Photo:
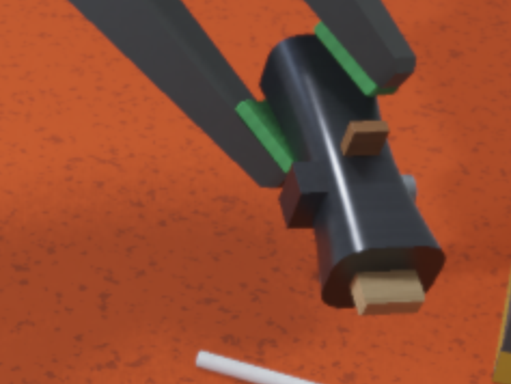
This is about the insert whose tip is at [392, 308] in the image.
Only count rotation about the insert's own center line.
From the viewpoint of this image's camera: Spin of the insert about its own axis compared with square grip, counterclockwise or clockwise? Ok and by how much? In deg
31° counterclockwise
